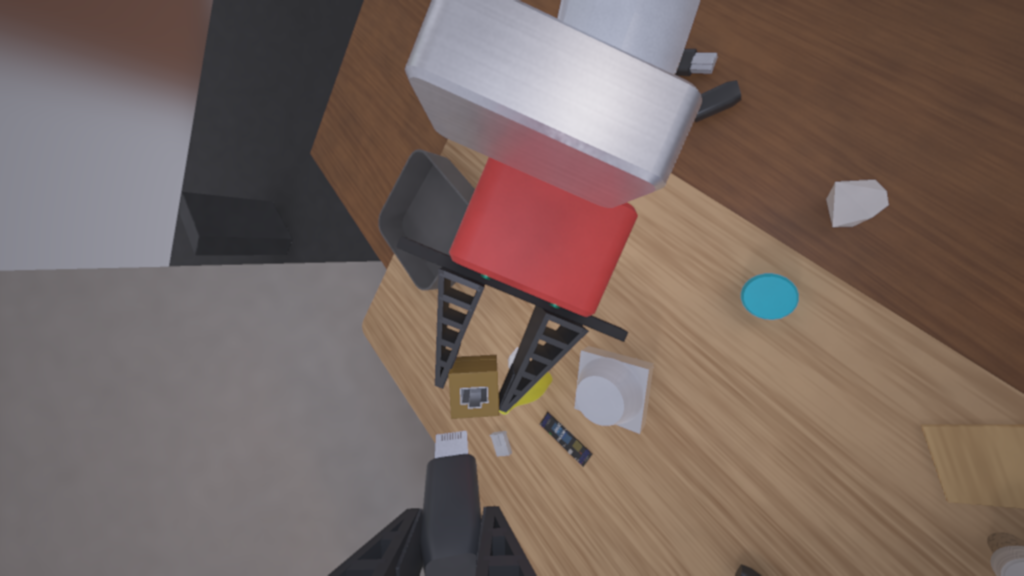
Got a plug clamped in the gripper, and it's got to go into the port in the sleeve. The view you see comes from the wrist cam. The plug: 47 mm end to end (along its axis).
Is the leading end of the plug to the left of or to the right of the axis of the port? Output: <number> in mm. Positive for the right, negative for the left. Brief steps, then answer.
Tip at (452, 439), port at (474, 395)
Gap along the axis ≈ 28.5 mm
Pushed straight in, it lands at (458, 403)
Its miss has a component of 14.3 px to the left
Scale that way ≈ 2.11 px/mm
Offset = 14.3 / 2.11 = 6.8 mm
=> -6.8
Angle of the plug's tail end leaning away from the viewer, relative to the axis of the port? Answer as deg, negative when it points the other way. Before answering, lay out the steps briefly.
Tip at (452, 439)
30 mm back along its center line: (452, 510)
If it were straight, that would be at (441, 498)
The difference has a component of 12.4 px away from the viewer
At about 3.03 px/mm, that's 12.4 / 3.03 = 4.1 mm
Its tail end leans asin(4.1 / 30) = 8° that way, so its tip points toward the viewer
=> 8
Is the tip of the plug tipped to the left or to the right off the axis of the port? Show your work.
Tip at (452, 439)
30 mm back along its center line: (452, 510)
If it were straight, that would be at (441, 498)
The difference has a component of 12.9 px to the right
At about 3.31 px/mm, that's 12.9 / 3.31 = 3.9 mm
Its tail end leans asin(3.9 / 30) = 7° that way, so its tip points to the left
=> Left
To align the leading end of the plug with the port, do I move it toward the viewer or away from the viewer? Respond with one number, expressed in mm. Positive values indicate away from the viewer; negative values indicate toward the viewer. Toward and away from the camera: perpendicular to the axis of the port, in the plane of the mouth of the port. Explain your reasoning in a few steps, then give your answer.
Tip at (452, 439), port at (474, 395)
Gap along the axis ≈ 28.5 mm
Pushed straight in, it lands at (458, 403)
Its miss has a component of 9.6 px away from the viewer
Scale that way ≈ 2.01 px/mm
Offset = 9.6 / 2.01 = 4.8 mm
=> -4.8
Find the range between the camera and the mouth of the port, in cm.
17.1 cm
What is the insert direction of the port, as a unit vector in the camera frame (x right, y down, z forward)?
[-0.07, -0.11, 0.99]
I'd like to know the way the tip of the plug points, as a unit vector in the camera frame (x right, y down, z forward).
[-0.18, -0.26, 0.95]
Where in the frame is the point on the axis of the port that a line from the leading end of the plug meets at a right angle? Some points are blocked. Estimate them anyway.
(470, 429)
